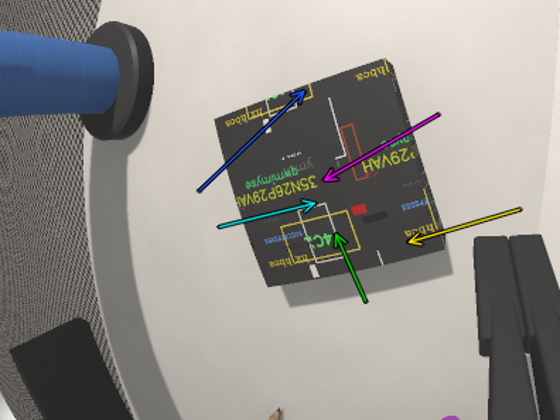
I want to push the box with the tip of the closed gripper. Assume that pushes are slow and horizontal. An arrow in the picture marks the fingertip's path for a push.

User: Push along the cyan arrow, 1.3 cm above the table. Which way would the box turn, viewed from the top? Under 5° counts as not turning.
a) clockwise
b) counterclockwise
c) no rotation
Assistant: b
